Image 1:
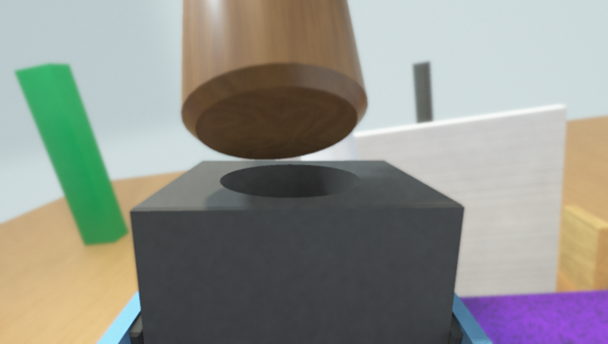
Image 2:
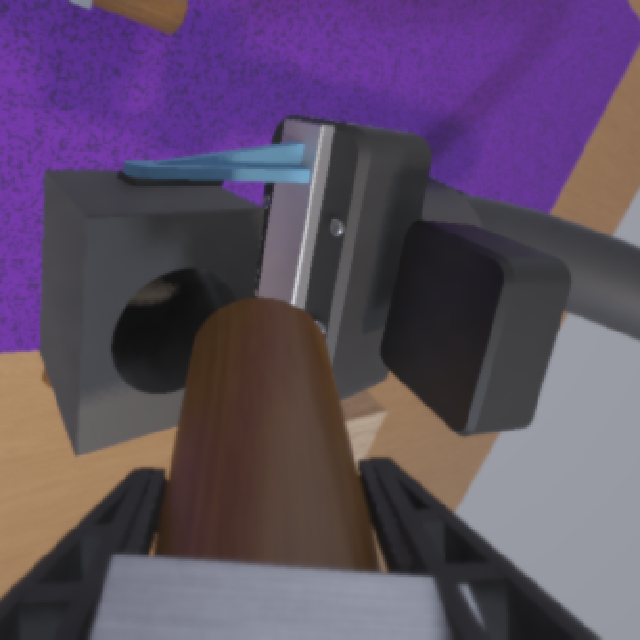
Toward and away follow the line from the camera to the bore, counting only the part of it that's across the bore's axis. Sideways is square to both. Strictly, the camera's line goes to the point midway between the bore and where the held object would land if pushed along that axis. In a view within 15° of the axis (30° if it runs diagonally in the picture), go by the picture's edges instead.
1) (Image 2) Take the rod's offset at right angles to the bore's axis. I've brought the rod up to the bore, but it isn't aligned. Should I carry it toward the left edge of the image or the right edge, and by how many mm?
The left edge, 9 mm
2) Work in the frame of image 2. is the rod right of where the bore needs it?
yes
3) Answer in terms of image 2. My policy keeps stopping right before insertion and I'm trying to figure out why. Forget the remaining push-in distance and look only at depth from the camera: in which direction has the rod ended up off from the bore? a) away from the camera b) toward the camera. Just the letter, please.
a
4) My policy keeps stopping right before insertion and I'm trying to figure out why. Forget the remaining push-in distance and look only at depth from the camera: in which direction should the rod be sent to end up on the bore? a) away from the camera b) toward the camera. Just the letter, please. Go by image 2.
b
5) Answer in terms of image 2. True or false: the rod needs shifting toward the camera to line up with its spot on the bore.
True
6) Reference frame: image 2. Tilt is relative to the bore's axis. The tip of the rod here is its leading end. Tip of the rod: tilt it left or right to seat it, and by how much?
Left by 26°
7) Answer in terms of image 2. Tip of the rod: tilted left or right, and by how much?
Right by 26°
